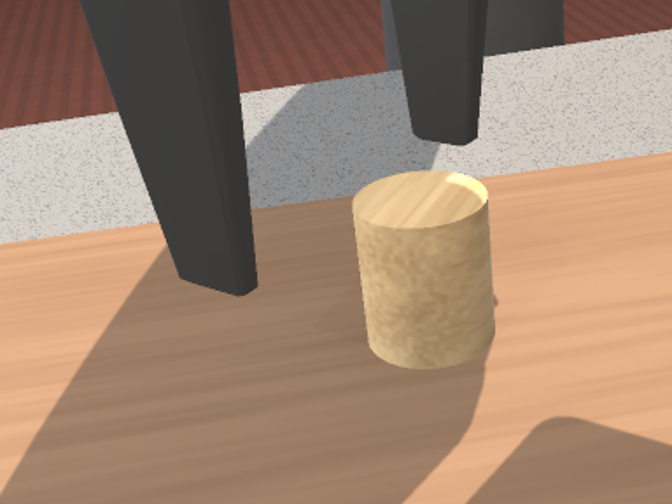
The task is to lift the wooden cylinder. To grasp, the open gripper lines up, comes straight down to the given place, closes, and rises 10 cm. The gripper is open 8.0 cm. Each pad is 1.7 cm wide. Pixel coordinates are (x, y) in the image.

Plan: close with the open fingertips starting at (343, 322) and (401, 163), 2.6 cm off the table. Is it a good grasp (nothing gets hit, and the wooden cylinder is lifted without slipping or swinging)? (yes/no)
yes
